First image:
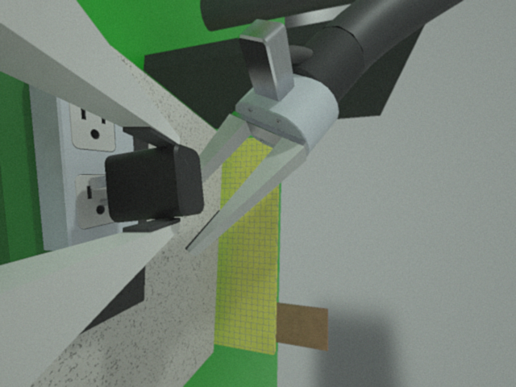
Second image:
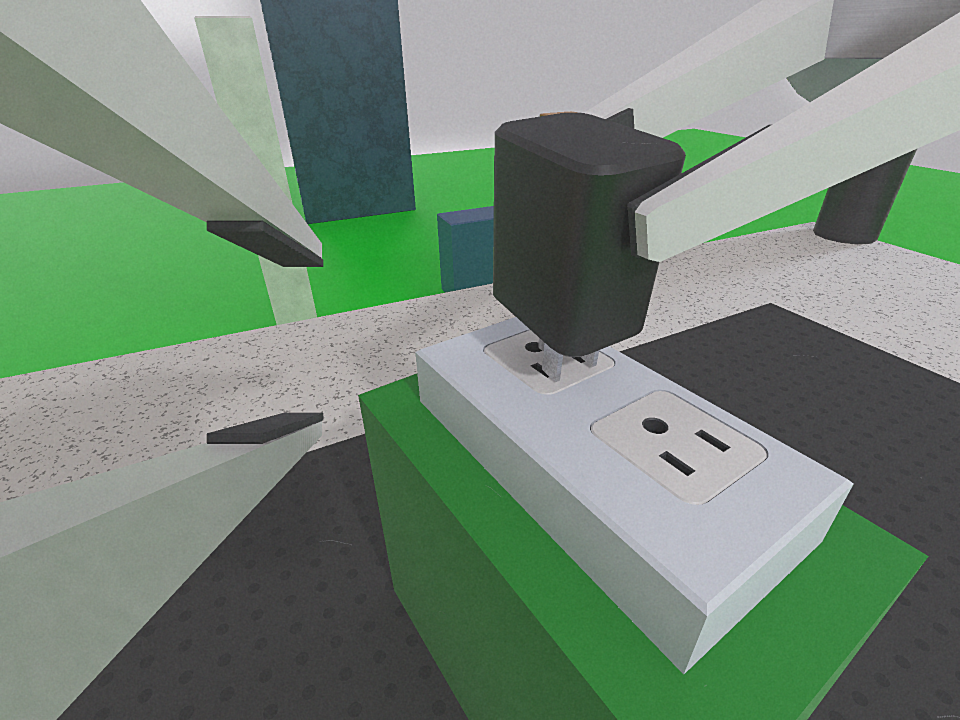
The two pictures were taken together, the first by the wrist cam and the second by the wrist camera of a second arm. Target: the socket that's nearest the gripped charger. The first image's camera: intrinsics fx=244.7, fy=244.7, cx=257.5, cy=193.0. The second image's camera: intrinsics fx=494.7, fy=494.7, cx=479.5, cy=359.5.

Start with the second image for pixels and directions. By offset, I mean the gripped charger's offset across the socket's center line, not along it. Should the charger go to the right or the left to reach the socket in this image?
The left
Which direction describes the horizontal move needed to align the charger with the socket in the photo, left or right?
Left
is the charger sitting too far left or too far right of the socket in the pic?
too far right
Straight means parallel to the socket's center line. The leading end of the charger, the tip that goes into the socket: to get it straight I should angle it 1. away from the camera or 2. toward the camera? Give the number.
2
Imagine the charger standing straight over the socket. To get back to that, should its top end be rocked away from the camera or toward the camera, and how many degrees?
Away from the camera, 7 degrees.
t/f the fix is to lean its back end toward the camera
false
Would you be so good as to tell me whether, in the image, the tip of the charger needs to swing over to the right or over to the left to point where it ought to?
It needs to swing 2° over to the right.
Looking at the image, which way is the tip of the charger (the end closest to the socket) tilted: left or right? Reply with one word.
left
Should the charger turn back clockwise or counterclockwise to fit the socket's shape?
counterclockwise
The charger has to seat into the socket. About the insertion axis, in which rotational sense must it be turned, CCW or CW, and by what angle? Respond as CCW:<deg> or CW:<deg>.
CCW:5
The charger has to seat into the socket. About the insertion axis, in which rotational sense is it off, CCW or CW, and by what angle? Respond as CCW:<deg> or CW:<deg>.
CW:5
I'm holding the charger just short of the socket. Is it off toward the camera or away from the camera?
It's off toward the camera.
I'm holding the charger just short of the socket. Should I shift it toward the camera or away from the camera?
I should shift it away from the camera.
